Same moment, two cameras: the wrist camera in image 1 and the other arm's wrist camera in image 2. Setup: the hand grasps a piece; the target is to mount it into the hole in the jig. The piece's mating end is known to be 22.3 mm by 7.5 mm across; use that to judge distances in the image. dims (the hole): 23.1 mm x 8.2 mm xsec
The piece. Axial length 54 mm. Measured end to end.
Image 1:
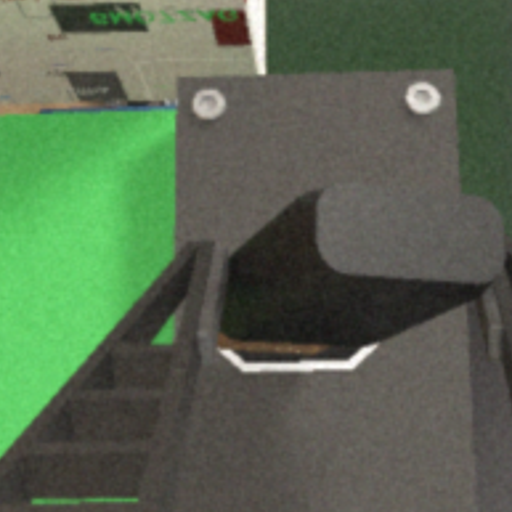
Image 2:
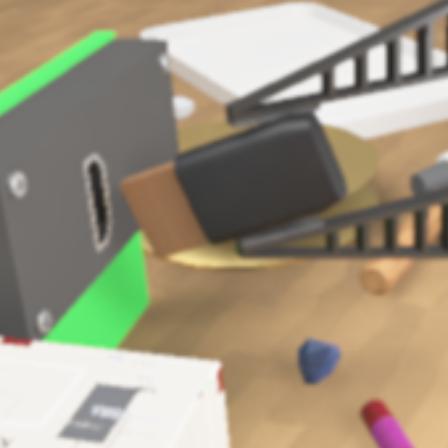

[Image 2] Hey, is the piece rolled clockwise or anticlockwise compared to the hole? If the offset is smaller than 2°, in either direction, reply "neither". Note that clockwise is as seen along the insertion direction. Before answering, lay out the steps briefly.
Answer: Across its leading end, its midline runs from (123, 179) to (162, 254)
Matched to the hole, that would run from (123, 179) to (162, 254)
So it's rolled about 0°
Final answer: neither
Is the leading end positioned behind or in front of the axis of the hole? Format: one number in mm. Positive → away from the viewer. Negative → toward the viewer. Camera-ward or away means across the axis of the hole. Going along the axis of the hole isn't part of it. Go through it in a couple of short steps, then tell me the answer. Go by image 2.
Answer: Leading end at (143, 217), hole at (99, 200)
Gap along the axis ≈ 11.6 mm
Pushed straight in, it lands at (102, 214)
Its miss has a component of 4.2 px away from the viewer
Scale that way ≈ 1.64 px/mm
Offset = 4.2 / 1.64 = 2.6 mm
Final answer: 2.6
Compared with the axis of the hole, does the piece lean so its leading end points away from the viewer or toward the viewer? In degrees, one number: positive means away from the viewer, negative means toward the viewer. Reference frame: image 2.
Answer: 9
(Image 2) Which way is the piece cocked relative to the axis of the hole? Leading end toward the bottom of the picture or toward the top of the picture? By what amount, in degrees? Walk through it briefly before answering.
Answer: Leading end at (143, 217)
50 mm back along its center line: (315, 160)
If it were straight, that would be at (330, 231)
The difference has a component of 68.5 px toward the top of the picture
At about 4.1 px/mm, that's 68.5 / 4.1 = 16.7 mm
Its tail end leans asin(16.7 / 50) = 20° that way, so its leading end points toward the bottom of the picture
Final answer: 20° down
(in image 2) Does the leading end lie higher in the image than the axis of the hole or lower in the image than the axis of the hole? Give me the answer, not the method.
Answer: Lower
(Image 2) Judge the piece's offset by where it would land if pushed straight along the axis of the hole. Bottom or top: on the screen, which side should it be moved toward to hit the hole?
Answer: top
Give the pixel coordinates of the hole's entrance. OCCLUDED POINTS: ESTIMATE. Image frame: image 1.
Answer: (297, 336)
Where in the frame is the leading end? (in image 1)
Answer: (263, 326)
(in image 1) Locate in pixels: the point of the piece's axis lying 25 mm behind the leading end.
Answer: (321, 290)
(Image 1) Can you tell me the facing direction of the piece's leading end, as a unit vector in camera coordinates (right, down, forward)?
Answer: [-0.35, 0.24, 0.91]
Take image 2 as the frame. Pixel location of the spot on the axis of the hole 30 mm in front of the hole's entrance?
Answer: (207, 208)
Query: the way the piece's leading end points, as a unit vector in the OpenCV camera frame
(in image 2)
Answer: [-0.88, 0.25, 0.40]
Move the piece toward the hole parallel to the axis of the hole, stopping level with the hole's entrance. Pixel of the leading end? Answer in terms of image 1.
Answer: (269, 342)
